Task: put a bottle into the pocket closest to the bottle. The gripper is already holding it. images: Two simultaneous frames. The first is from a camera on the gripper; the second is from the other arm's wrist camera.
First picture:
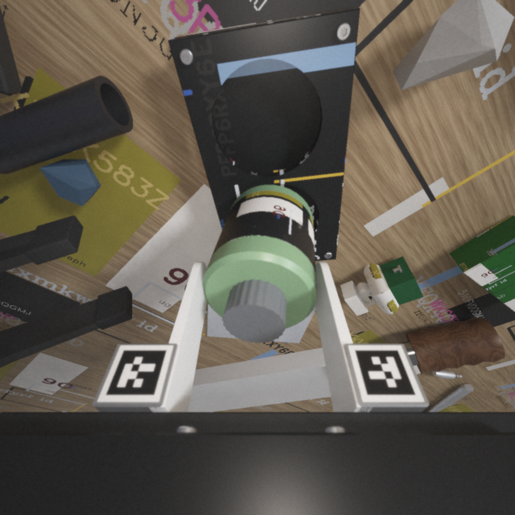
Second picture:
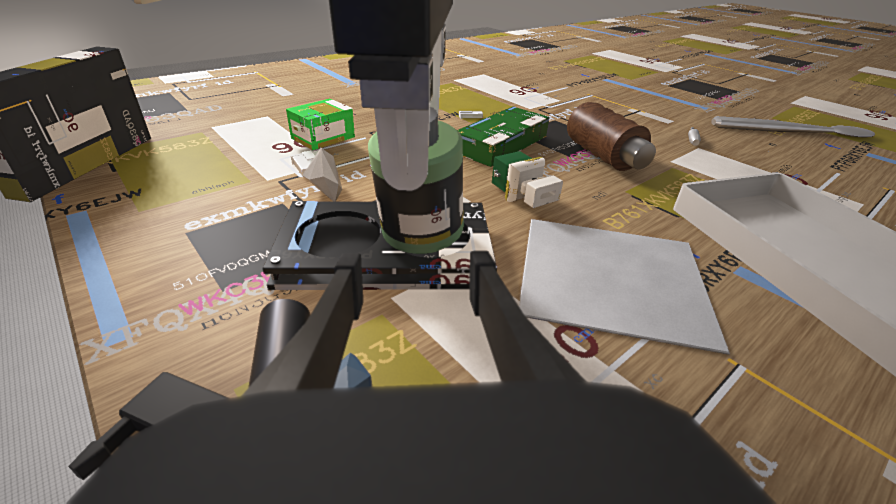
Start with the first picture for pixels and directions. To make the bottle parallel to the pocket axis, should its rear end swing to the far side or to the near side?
far side

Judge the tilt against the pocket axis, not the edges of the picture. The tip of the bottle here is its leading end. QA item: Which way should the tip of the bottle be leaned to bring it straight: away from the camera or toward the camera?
The tip should be leaned 4° toward the camera.

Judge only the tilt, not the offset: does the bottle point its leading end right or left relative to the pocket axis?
right

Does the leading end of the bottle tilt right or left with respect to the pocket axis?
right

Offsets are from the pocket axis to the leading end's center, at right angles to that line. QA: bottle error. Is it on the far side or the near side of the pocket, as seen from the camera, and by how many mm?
Near side, 3.6 mm

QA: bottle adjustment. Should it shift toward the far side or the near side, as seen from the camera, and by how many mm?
Far side, 3.6 mm

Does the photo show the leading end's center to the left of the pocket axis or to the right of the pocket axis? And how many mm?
3.5 mm left
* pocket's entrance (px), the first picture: x=276, y=221
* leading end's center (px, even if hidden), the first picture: x=270, y=222
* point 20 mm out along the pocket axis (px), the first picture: x=278, y=244
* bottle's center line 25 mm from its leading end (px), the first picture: x=266, y=250
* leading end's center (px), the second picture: x=422, y=228
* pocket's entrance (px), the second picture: x=429, y=232
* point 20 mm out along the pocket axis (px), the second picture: x=429, y=202
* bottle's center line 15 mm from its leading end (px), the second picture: x=421, y=207
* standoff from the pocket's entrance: 5.0 mm
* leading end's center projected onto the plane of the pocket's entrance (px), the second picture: x=422, y=235
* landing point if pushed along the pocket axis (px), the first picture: x=270, y=217
